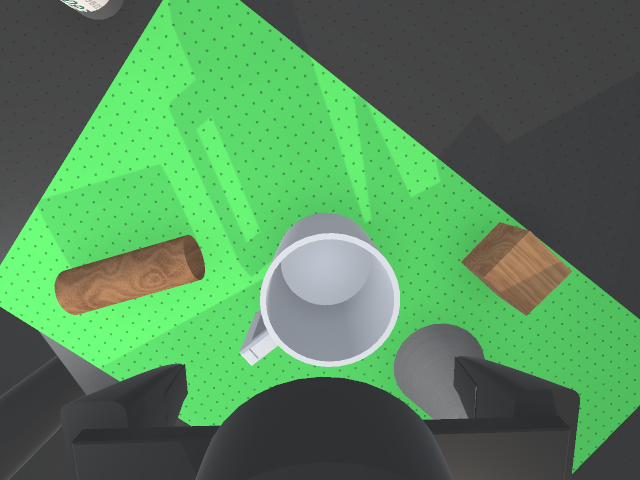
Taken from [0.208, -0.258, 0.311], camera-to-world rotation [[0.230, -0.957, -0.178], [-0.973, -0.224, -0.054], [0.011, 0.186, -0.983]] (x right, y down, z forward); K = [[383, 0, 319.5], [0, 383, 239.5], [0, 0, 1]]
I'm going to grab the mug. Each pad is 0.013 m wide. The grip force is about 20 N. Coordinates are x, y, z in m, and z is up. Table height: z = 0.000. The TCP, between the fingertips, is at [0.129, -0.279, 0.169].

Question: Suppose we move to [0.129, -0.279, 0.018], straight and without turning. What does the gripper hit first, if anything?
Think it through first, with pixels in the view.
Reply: Path of the gripper's tip: [320, 375] to [318, 273]
Height above the table: 0.169 m to 0.018 m
After 0.115 m, the body of the gripper hits the mug at [265, 301].
Answer: The mug

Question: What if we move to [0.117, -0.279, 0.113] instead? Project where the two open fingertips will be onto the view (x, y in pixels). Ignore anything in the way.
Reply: [216, 342] and [411, 337]

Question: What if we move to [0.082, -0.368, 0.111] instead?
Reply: [356, 428] and [539, 422]

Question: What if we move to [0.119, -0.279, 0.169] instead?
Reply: [182, 399] and [447, 392]

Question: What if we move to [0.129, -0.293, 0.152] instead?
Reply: [229, 364] and [469, 358]

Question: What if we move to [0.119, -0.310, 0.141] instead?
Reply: [265, 377] and [487, 371]

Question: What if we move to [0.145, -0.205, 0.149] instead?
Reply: [39, 285] and [287, 279]

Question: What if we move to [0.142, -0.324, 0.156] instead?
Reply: [304, 357] and [550, 350]
